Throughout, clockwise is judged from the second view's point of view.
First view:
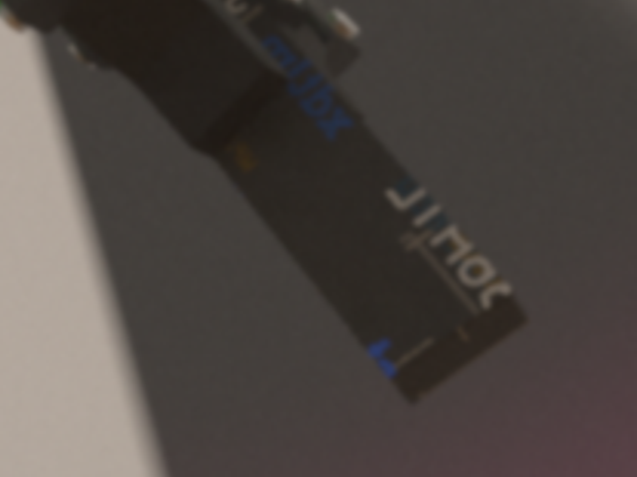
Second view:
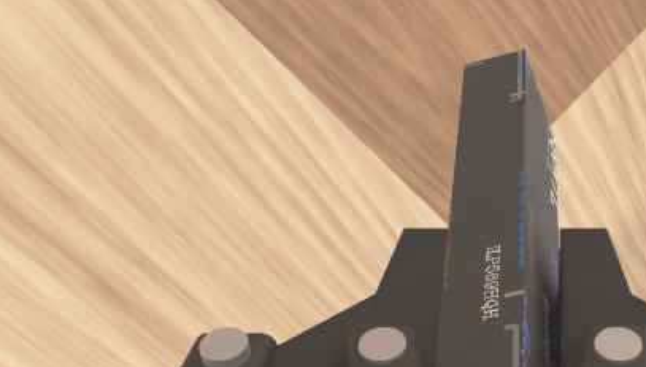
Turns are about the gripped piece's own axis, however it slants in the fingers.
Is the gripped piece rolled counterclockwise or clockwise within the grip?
Counterclockwise
